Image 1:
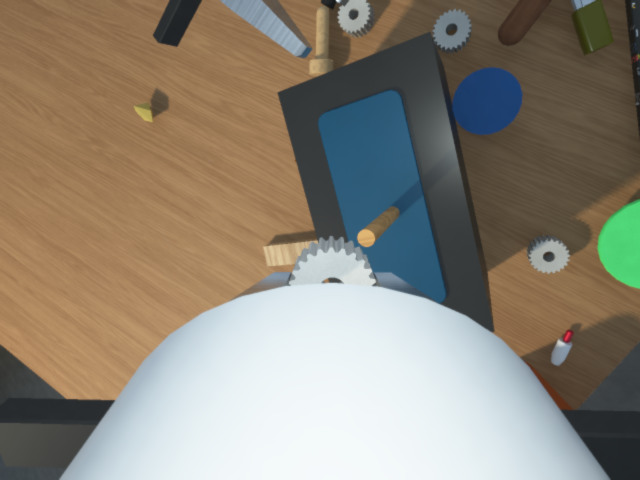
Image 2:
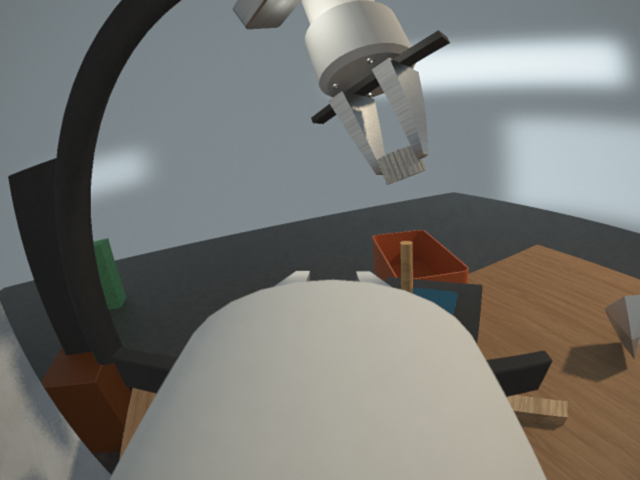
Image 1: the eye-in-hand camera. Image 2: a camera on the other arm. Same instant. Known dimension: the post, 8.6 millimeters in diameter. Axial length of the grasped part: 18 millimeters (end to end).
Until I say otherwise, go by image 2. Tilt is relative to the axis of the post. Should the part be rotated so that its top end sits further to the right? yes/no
yes
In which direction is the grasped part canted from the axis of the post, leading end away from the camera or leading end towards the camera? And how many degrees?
8° towards
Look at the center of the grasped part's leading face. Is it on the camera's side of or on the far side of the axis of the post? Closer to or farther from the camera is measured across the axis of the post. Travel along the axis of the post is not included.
far side
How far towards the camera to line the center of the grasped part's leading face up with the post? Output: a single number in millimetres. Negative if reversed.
2
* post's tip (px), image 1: (366, 238)
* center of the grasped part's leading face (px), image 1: (332, 273)
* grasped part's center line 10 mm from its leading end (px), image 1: (332, 282)
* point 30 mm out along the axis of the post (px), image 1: (347, 255)
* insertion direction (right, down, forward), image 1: [0.37, -0.22, 0.90]
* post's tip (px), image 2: (406, 242)
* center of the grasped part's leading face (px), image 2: (406, 177)
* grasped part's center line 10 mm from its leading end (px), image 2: (401, 163)
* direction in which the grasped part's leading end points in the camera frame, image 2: [0.37, 0.93, 0.07]
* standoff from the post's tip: 45 mm
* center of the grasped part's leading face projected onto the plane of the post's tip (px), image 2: (409, 241)
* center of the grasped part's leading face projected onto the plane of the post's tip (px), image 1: (363, 243)
